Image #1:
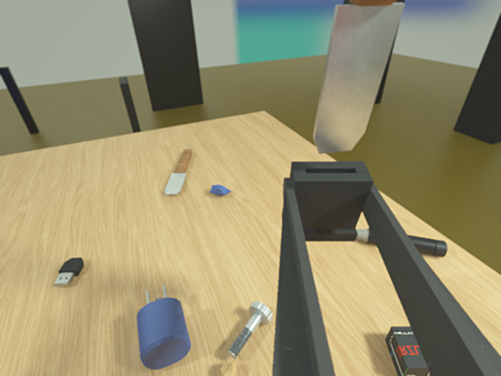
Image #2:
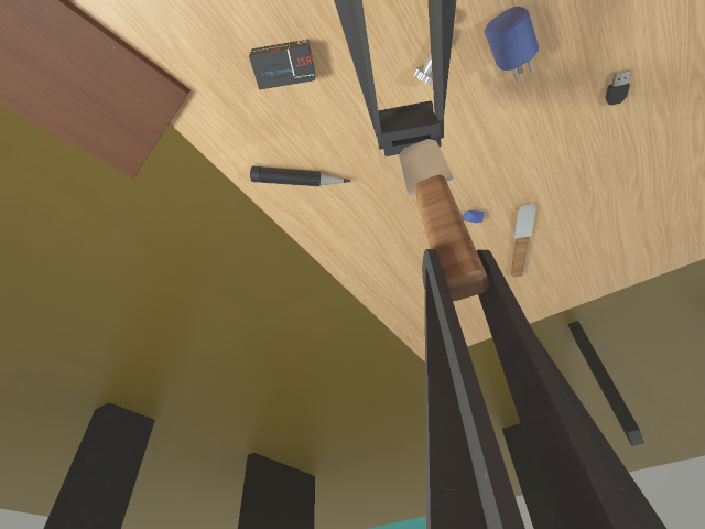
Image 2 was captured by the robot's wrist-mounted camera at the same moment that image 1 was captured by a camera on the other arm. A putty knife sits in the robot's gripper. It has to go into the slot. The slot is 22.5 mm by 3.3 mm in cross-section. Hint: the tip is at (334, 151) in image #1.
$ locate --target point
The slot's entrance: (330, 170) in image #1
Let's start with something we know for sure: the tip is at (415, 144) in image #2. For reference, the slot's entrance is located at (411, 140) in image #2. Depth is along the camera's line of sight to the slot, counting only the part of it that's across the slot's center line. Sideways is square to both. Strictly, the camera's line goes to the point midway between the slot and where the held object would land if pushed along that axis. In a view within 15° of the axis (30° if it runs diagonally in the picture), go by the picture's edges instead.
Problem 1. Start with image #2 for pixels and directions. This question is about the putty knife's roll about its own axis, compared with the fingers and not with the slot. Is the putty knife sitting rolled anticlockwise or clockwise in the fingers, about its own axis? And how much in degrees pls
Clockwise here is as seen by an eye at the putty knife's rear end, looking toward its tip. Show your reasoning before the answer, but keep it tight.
Across its tip, its midline runs from (403, 149) to (428, 139)
Square in the fingers, that would run from (403, 144) to (428, 144)
So it's rolled about 24° anticlockwise
=> Anticlockwise, 24 deg
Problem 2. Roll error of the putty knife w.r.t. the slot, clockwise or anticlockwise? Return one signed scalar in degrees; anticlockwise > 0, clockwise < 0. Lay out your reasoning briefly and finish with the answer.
Across its tip, its midline runs from (403, 149) to (428, 139)
Matched to the slot, that would run from (403, 146) to (428, 142)
So it's rolled about 12° anticlockwise
=> +12
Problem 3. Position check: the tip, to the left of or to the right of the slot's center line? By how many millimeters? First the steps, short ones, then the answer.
Tip at (415, 144), slot at (411, 140)
Gap along the axis ≈ 11.8 mm
Pushed straight in, it lands at (413, 136)
Its miss has a component of 2.7 px to the right
Scale that way ≈ 1.78 px/mm
Offset = 2.7 / 1.78 = 1.5 mm
=> Right, 1.5 mm
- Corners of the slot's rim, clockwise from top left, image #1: (304, 168), (355, 168), (357, 173), (306, 173)
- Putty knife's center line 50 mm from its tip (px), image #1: (370, 7)
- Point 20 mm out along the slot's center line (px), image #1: (340, 131)
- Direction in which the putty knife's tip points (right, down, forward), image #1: [-0.01, 0.75, 0.66]
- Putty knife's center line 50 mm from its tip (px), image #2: (429, 185)
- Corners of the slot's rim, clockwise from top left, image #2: (392, 141), (431, 134), (431, 139), (392, 146)
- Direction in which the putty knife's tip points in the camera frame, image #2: [-0.01, -0.60, 0.80]
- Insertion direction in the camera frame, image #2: [-0.01, -0.60, 0.80]
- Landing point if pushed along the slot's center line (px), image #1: (329, 173)
